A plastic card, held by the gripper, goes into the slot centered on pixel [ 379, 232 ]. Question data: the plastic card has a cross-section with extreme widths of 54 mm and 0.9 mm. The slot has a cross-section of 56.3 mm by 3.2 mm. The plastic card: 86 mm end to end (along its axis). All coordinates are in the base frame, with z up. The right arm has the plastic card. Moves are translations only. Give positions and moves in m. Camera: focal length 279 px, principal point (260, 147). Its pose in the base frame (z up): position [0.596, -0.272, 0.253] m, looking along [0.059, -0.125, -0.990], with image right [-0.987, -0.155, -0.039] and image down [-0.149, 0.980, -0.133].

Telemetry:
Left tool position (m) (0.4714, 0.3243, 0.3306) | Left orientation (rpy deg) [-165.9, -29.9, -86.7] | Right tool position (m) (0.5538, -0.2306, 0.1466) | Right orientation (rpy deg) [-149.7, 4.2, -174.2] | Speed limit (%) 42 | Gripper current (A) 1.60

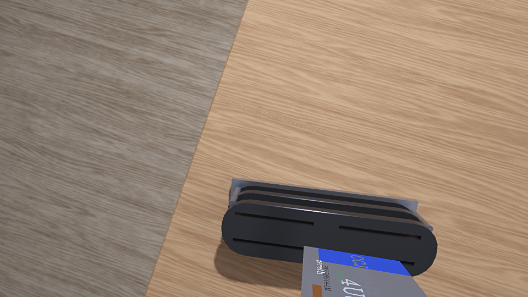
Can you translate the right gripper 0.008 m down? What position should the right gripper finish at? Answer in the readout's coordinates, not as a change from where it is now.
(0.5538, -0.2306, 0.1386)
